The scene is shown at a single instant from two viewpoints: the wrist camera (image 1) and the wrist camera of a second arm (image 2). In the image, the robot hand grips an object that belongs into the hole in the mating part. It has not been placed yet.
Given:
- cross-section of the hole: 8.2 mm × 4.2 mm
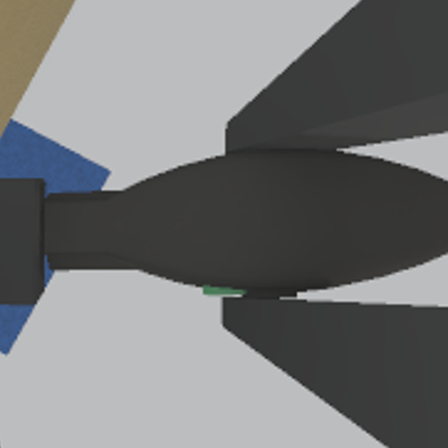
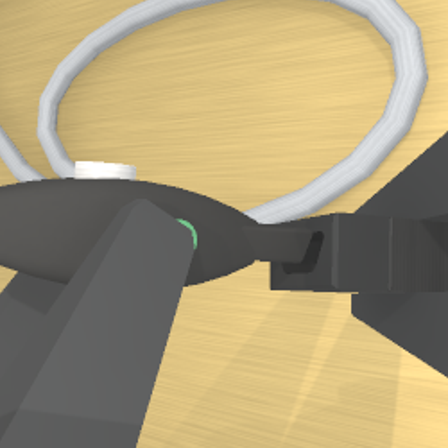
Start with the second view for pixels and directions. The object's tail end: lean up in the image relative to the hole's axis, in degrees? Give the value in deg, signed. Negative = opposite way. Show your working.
Tip at (291, 244)
30 mm back along its center line: (13, 225)
If it were straight, that would be at (16, 224)
The difference has a component of 1.5 px down in the image
At about 10.85 px/mm, that's 1.5 / 10.85 = 0.1 mm
Its tail end leans asin(0.1 / 30) = 0° that way
Final answer: 0

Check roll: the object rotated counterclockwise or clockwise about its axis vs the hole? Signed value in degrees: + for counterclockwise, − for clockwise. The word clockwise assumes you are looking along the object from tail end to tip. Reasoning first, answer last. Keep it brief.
Across its tip, its midline runs from (289, 260) to (293, 226)
Matched to the hole, that would run from (291, 261) to (292, 226)
So it's rolled about 10° clockwise
Final answer: -10

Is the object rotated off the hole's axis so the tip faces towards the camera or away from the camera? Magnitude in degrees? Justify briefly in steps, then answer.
If it were straight, the object would be seen about 55° from end-on
It's seen about 57° from end-on
Its tail end leans 57 - 55 = 2° away from the camera, so its tip points towards the camera
Final answer: Towards, 2 deg

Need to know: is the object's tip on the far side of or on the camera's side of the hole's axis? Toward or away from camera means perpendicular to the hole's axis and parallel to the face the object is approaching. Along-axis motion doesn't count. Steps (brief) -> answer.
The second view: tip at (291, 244), hole at (298, 253)
The first view: tip at (46, 230), hole at (42, 240)
Let g be the gap along the axis, d the offset away from the second view's camera, and s the offset downward in the second view
s ≈ -1.0 mm
In the second view it looks 0.8 mm out along the axis: 0.81 g + 0.59 d + 0.01 s = 0.8
In the first view it looks -1.0 mm across the axis (down is positive): -1.0 d - 0.03 s = -1.0
Solving: g = 0.2 mm, d = 1.0 mm
Final answer: Far side
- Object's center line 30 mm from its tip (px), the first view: (391, 219)
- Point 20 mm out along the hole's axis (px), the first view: (267, 245)
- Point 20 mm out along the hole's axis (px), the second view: (125, 242)
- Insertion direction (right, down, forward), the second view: [0.93, 0.04, 0.36]
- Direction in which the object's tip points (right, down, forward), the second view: [0.95, 0.04, 0.32]
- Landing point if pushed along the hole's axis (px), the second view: (294, 244)
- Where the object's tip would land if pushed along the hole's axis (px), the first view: (43, 229)
